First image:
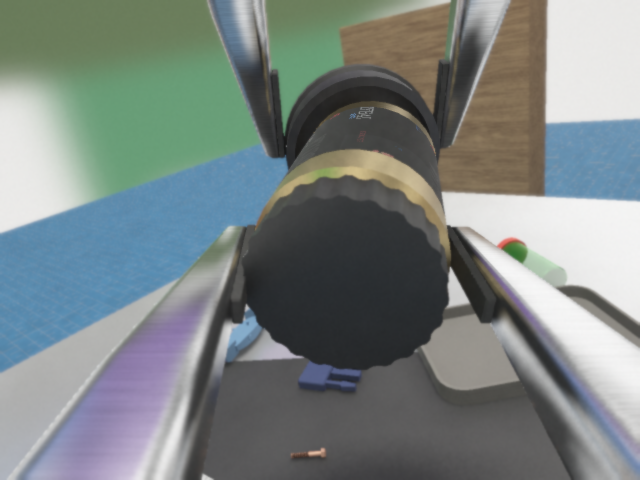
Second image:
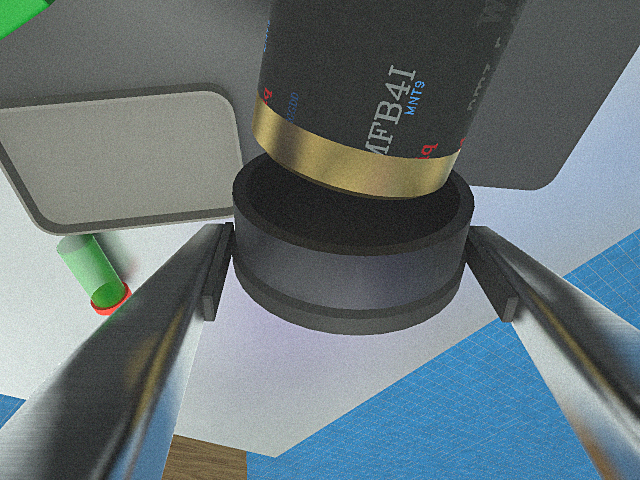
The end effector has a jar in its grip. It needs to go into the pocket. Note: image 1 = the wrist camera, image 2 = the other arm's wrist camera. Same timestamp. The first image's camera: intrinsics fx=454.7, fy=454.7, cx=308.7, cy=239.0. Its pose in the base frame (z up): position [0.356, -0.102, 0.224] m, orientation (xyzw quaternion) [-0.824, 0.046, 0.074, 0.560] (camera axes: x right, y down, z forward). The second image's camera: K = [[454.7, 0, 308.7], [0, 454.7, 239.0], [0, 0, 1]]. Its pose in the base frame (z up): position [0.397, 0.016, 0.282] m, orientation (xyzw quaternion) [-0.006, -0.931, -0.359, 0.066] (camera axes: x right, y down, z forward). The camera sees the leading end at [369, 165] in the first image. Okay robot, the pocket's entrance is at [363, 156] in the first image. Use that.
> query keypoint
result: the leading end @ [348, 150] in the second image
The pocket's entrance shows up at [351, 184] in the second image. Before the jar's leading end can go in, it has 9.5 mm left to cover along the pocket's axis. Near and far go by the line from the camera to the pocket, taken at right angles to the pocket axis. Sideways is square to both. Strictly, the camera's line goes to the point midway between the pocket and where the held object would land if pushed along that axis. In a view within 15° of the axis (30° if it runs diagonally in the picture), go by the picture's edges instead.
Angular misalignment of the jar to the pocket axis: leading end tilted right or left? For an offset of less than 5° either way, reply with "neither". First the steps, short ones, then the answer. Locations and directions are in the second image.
Leading end at [348, 150]
30 mm back along its center line: [385, 27]
If it were straight, that would be at [358, 23]
The difference has a component of 27.9 px right
At about 4.57 px/mm, that's 27.9 / 4.57 = 6.1 mm
Its tail end leans asin(6.1 / 30) = 12° that way, so its leading end points left
So: left
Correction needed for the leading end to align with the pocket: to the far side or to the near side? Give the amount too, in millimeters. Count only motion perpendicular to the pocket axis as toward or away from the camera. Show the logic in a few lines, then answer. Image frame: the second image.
The second image: leading end at [348, 150], pocket at [351, 184]
The first image: leading end at [369, 165], pocket at [363, 156]
Let g be the gap along the axis, d the offset away from the second image's camera, and s the offset to the right in the second image
s ≈ -1.5 mm
In the second image it looks 8.6 mm out along the axis: 0.88 g + 0.47 d = 8.6
In the first image it looks 4.2 mm out along the axis: 0.34 g + 0.84 d - 0.42 s = 4.2
Solving: g = 9.6 mm, d = 0.4 mm
So: near side, 0.4 mm
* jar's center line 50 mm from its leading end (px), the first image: [356, 221]
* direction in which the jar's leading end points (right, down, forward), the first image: [0.19, -0.47, 0.86]
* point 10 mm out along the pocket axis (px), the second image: [354, 150]
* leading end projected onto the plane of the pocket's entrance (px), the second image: [346, 183]
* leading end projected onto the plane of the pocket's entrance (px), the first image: [366, 158]
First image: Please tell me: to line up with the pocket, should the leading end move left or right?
left
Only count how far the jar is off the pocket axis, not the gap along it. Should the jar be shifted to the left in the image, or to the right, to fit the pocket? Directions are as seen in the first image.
It should be shifted to the left.
